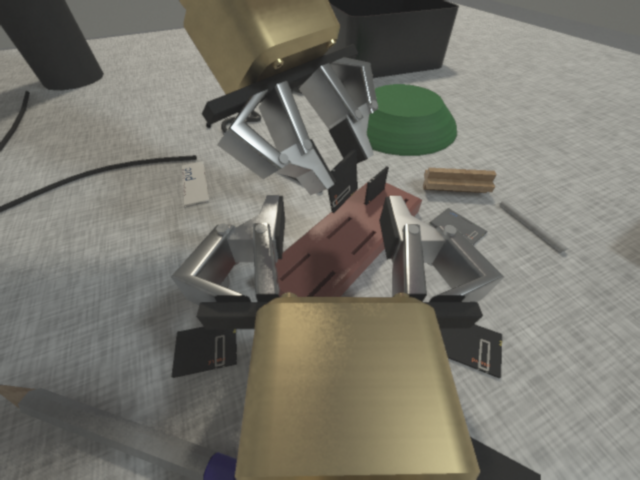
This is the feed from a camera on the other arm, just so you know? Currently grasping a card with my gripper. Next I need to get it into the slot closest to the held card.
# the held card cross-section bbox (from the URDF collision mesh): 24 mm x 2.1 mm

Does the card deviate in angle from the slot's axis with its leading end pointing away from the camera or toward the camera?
away

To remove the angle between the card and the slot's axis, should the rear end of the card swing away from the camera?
yes

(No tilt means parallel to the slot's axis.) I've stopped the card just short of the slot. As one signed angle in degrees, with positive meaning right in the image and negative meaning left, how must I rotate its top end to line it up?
6.5°

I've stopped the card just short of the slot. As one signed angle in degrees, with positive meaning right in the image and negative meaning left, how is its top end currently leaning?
-6.5°

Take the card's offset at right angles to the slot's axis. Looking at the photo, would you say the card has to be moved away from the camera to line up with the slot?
No

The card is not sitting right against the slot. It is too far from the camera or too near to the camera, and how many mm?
Too far from the camera, by 5 mm.

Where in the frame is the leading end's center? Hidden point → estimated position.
[345, 200]

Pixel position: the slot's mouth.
[339, 227]

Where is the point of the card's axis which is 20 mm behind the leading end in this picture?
[342, 178]

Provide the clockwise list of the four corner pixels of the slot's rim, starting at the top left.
[326, 236], [348, 216], [351, 218], [329, 238]

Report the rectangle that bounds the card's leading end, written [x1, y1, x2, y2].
[331, 187, 358, 214]

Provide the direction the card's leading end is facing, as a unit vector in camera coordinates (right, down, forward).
[0.14, 0.51, 0.85]

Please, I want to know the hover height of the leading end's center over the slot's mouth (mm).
19 mm

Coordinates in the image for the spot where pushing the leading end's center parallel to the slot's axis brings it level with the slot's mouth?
[343, 222]

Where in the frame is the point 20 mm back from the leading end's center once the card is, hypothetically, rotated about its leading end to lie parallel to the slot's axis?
[346, 174]

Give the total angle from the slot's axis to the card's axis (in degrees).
11.9°
